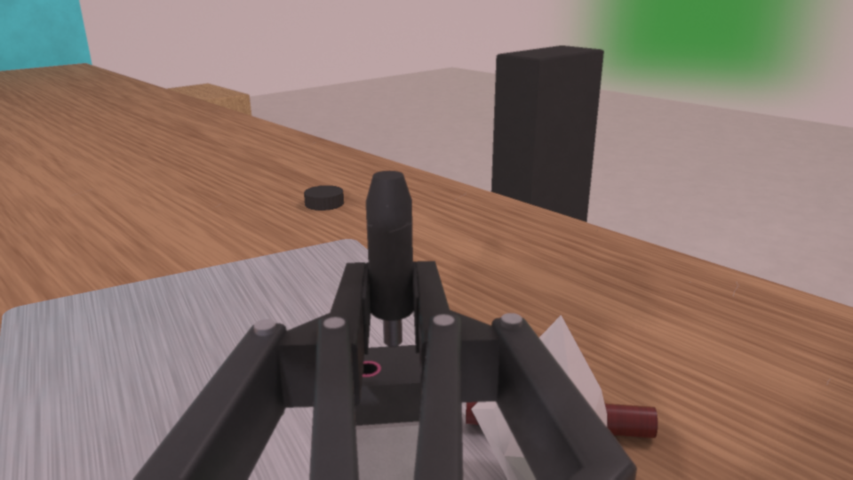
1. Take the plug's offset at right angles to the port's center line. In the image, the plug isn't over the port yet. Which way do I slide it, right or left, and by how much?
Left, 7.8 mm

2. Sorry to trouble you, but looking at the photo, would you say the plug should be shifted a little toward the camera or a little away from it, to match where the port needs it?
away

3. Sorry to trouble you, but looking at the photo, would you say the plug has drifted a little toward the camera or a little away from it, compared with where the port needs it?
toward
